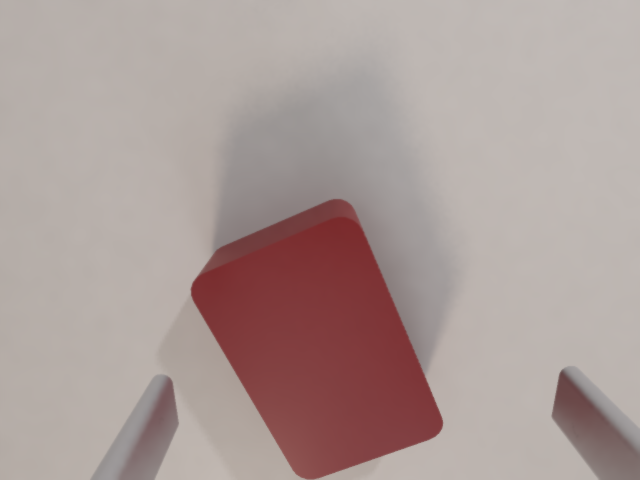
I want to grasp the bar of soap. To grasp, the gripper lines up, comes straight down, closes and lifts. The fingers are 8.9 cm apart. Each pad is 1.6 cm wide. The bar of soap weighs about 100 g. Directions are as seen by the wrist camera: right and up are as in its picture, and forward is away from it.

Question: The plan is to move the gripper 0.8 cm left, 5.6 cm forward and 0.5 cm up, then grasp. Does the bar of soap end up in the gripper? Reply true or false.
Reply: true

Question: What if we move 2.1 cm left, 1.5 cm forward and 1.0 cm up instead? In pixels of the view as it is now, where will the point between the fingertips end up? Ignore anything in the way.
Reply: (283, 341)

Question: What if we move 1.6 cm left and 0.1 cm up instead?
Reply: (297, 391)
